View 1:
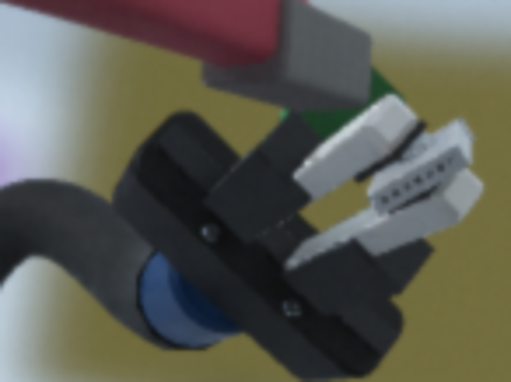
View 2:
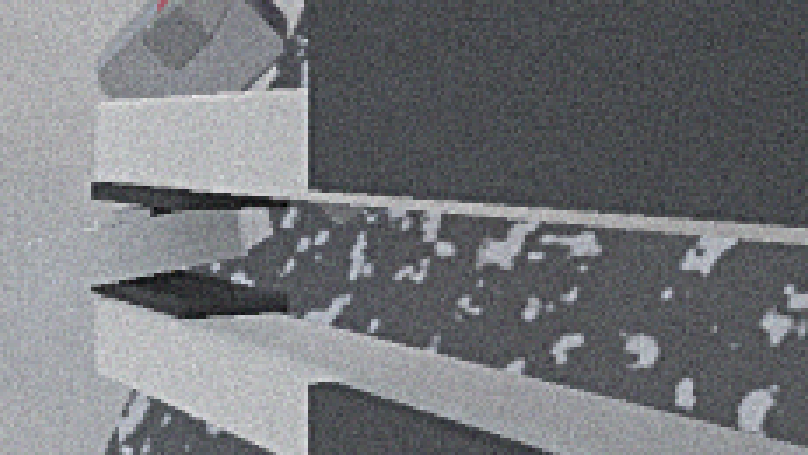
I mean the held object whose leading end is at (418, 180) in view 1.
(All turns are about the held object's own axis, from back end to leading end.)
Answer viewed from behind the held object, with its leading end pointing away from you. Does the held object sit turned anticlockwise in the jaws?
yes

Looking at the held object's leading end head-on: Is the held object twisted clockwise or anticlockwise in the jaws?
clockwise

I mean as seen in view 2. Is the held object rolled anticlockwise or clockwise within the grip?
anticlockwise
